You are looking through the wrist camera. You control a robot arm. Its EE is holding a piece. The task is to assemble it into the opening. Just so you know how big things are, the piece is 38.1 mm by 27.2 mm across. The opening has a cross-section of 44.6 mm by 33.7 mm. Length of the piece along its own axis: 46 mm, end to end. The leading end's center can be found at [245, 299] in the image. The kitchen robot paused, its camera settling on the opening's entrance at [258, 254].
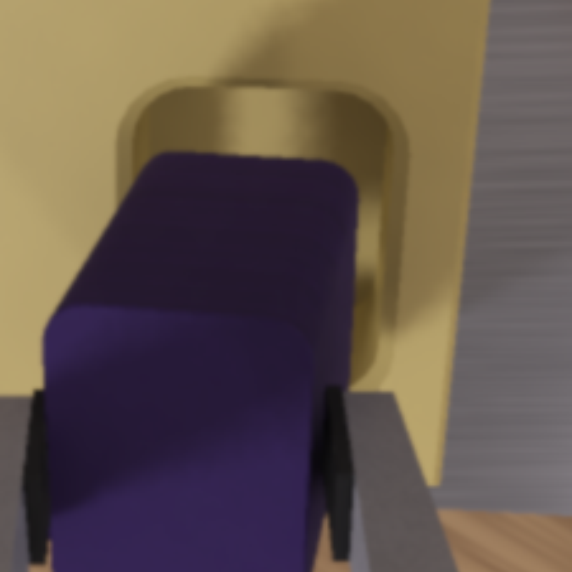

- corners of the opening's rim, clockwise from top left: [130, 89], [398, 98], [375, 403], [133, 392]
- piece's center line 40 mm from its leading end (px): [187, 451]
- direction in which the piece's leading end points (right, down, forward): [0.20, -0.46, 0.87]
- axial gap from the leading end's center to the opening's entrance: 14.0 mm
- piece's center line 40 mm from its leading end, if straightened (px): [226, 476]
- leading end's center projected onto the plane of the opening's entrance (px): [250, 250]

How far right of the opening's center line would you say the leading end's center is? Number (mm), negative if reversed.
-1.0

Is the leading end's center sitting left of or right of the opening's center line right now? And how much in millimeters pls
left, 1.0 mm

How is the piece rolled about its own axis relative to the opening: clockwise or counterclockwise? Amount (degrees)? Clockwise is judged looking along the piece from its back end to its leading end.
counterclockwise, 0.9°

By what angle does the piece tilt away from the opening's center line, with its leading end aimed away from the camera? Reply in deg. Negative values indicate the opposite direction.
3.5

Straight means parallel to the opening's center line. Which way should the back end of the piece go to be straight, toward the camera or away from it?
Away from the camera, by 3.5°.

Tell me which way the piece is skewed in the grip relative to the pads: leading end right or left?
right
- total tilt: 7.1°
